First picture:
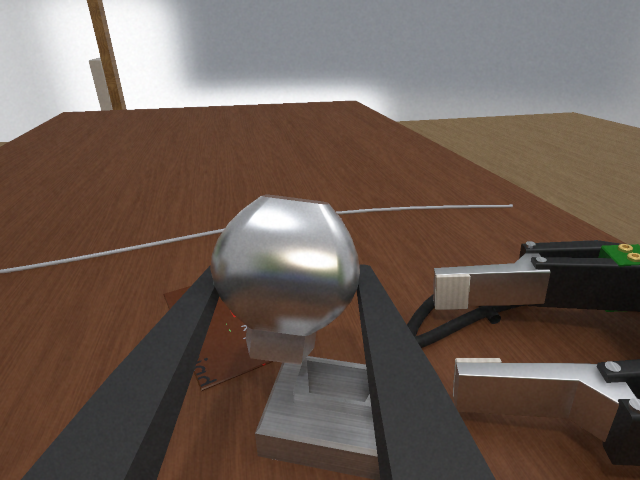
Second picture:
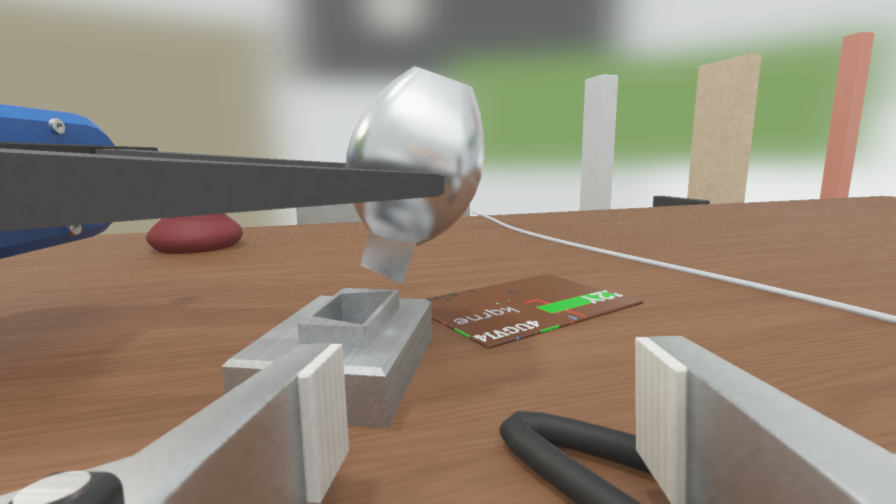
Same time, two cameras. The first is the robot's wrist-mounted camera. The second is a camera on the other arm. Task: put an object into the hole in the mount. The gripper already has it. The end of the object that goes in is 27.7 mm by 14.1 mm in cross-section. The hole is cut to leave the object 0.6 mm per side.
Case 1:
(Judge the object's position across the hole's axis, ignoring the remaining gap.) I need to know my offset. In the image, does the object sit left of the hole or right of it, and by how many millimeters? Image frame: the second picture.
Right of it, 10.3 mm
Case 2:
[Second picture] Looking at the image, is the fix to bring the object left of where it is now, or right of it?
The fix is to bring it left.
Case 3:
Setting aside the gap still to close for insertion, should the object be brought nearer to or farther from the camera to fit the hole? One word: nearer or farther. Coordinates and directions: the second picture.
nearer
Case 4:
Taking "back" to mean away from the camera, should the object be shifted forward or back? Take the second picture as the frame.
forward
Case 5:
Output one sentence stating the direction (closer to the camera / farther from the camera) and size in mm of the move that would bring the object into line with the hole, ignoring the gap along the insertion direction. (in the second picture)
Move it 22.7 mm closer to the camera.
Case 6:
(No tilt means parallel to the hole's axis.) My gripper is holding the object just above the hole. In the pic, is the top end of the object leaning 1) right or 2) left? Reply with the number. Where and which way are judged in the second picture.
1
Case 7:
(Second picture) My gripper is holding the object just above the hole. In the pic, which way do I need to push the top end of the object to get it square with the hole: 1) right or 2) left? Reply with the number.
2
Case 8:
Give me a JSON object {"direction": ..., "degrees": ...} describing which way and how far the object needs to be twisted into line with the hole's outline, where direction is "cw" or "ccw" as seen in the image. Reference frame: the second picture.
{"direction": "cw", "degrees": 10}
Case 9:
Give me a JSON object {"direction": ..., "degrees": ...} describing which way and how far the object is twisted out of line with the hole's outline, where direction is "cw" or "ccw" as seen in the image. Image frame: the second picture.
{"direction": "ccw", "degrees": 10}
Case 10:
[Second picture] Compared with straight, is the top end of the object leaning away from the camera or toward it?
Toward
